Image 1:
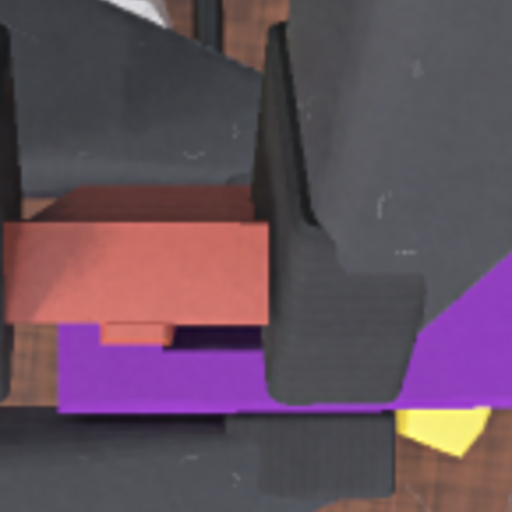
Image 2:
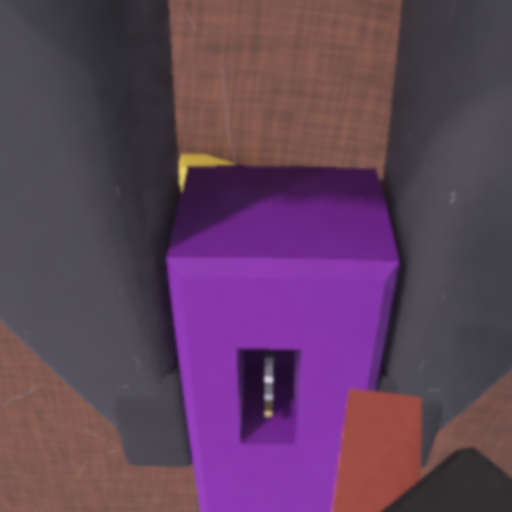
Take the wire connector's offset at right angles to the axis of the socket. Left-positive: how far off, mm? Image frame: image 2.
-8.5 mm
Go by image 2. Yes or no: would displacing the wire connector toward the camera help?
No
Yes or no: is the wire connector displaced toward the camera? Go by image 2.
Yes
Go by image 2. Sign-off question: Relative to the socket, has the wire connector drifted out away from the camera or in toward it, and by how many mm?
In toward the camera, 6.1 mm
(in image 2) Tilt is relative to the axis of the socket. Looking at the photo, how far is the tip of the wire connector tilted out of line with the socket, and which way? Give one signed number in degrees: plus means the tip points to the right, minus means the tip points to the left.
8.6°
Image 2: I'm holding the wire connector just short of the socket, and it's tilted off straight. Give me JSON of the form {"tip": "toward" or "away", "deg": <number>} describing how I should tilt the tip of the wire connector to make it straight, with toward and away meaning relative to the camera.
{"tip": "toward", "deg": 6.5}
